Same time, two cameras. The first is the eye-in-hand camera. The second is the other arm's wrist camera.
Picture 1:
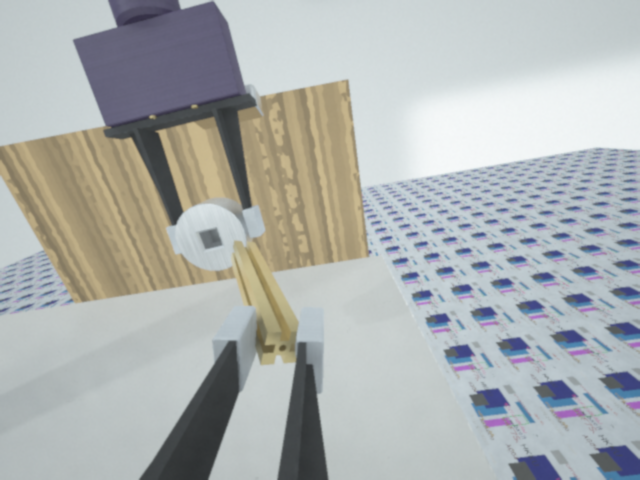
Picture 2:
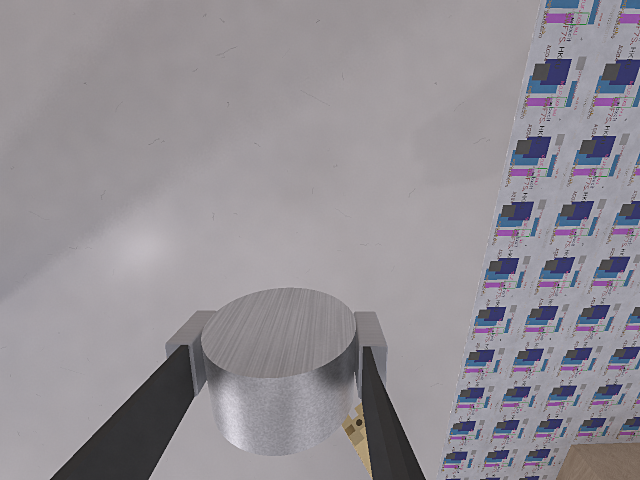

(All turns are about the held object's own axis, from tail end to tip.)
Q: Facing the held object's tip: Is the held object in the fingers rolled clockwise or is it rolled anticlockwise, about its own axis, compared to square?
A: anticlockwise
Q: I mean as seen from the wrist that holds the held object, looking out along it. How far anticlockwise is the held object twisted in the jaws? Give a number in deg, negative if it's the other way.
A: -14
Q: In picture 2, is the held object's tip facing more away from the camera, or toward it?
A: toward
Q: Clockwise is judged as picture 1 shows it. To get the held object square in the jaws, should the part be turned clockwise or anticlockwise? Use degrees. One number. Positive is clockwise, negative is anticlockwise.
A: -14
